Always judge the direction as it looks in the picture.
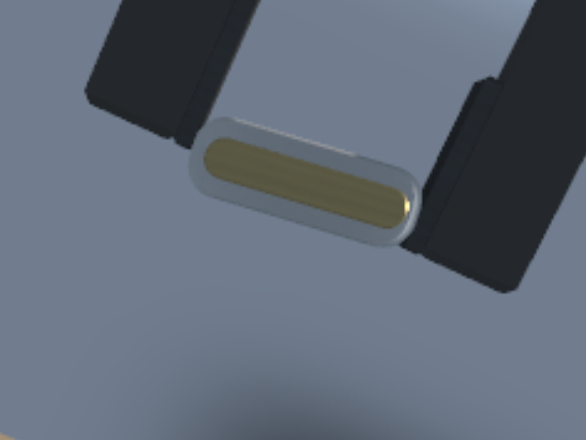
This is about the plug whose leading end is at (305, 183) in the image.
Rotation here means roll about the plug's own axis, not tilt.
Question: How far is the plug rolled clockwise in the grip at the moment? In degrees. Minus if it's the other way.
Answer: -7.6
